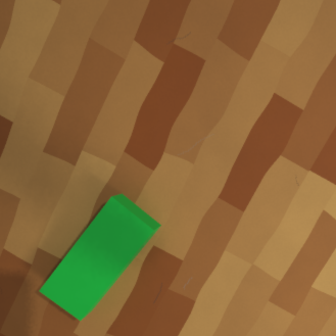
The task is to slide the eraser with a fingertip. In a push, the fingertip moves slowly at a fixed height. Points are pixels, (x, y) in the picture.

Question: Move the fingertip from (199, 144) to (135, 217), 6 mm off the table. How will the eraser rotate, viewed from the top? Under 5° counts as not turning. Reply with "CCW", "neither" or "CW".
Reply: neither
